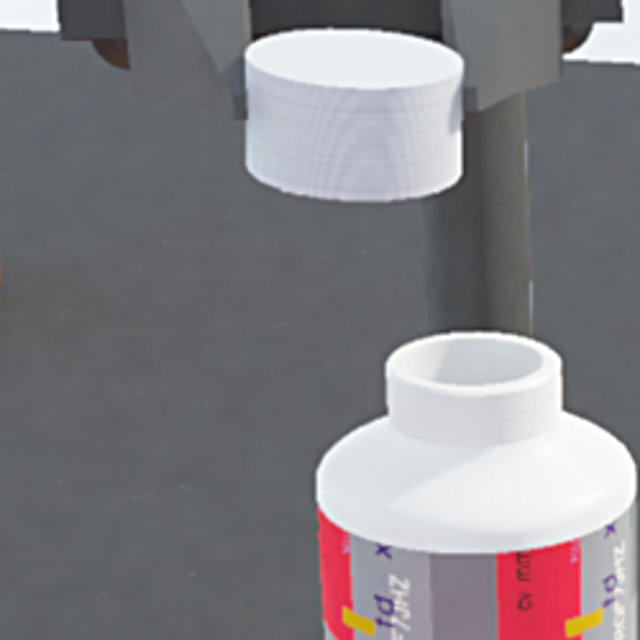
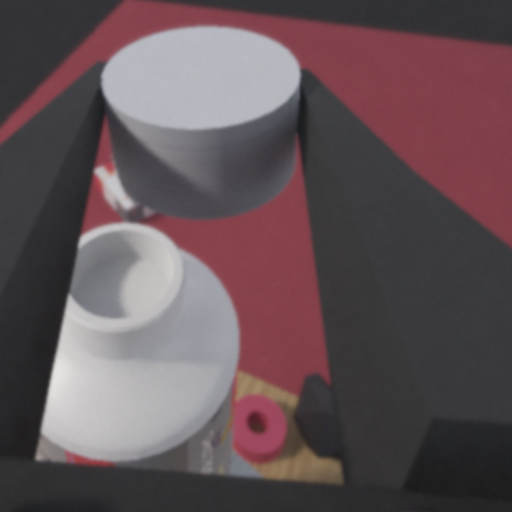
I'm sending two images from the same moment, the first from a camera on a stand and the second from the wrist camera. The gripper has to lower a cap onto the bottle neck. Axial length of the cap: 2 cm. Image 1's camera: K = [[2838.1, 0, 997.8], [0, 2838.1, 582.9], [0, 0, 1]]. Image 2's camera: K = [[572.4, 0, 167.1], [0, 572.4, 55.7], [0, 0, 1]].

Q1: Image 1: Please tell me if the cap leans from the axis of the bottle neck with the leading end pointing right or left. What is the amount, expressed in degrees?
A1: Left, 3.0°
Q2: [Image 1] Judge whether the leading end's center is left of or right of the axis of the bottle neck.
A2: Left
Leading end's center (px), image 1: [354, 168]
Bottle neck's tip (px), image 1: [473, 361]
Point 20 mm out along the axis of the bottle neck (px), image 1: [470, 256]
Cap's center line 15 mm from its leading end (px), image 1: [355, 85]
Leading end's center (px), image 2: [203, 155]
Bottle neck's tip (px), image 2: [120, 270]
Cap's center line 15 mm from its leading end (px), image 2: [200, 92]
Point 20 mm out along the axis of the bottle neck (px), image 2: [114, 209]
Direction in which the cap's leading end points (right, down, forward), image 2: [0.07, 0.87, 0.48]
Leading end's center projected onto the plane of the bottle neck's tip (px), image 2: [202, 276]
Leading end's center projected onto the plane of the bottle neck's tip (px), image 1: [364, 364]
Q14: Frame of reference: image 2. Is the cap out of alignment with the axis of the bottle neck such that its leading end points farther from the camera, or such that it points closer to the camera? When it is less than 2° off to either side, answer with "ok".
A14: ok
